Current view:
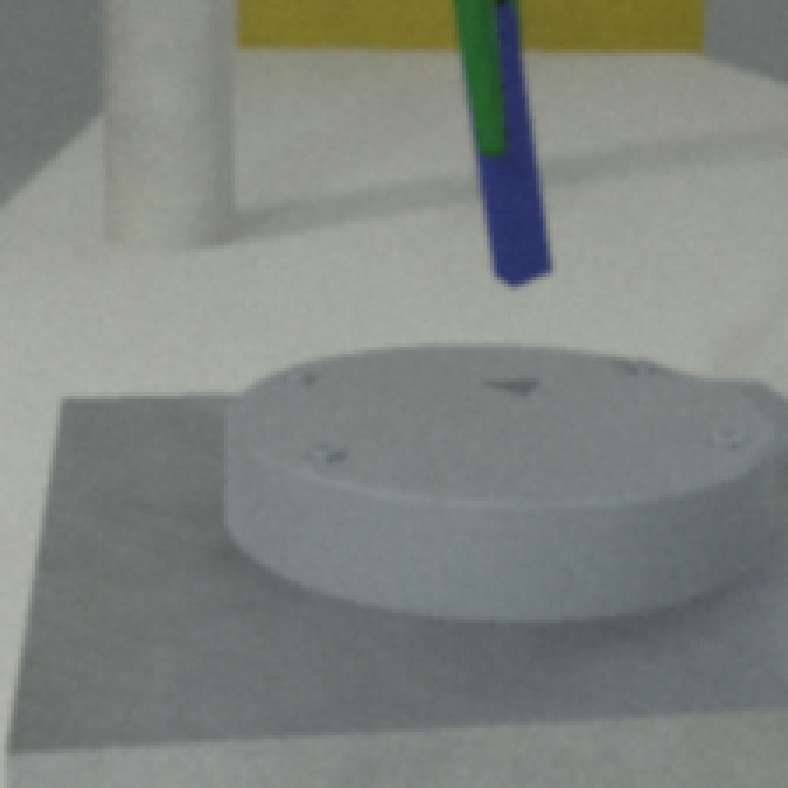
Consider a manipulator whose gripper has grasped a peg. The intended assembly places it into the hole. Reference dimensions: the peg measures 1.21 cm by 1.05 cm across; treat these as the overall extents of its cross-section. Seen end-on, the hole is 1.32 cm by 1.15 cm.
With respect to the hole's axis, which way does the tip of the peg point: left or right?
Right

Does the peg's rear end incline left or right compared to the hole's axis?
Left

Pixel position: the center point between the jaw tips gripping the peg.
[503, 147]

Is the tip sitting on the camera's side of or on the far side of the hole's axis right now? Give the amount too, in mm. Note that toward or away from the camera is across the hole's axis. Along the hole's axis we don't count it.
Can't tell exactly from this view: probably between 7 mm to the camera's side and 4 mm to the far side. A closer look or another angle would help.

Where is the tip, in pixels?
[520, 279]

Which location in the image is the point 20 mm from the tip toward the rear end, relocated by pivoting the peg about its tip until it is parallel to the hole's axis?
[522, 178]

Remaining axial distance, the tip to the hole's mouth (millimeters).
21 mm

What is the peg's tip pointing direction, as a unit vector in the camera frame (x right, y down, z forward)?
[0.16, 0.97, 0.18]

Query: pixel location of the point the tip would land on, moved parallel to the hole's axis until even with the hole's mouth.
[517, 383]

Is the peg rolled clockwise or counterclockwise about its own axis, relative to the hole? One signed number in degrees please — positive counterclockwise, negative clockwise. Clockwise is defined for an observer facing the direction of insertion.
-24

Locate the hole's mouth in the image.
[515, 386]
